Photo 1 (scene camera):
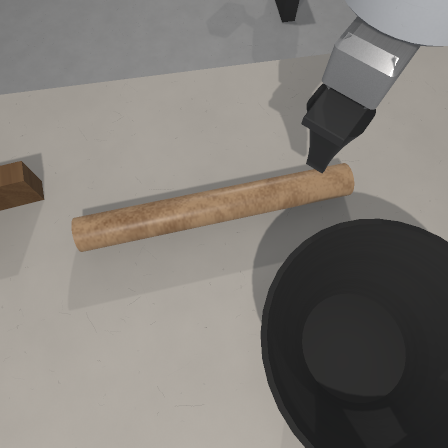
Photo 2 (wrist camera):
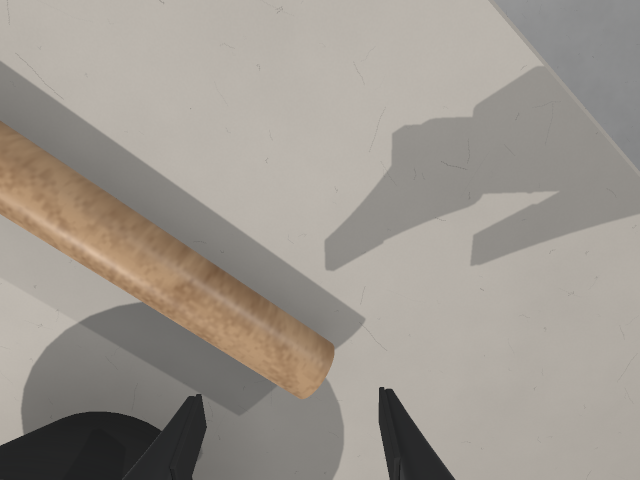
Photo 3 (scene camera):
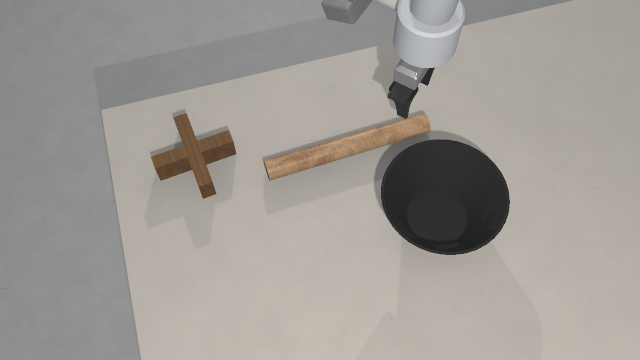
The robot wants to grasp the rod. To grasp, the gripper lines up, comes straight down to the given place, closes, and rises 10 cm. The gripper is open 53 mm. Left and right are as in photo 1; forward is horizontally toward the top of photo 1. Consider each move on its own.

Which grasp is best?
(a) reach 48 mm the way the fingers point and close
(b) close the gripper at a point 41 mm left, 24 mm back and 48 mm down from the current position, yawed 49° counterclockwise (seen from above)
(b)

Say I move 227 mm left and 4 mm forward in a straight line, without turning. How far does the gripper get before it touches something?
All the way

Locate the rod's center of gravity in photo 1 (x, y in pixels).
(217, 205)
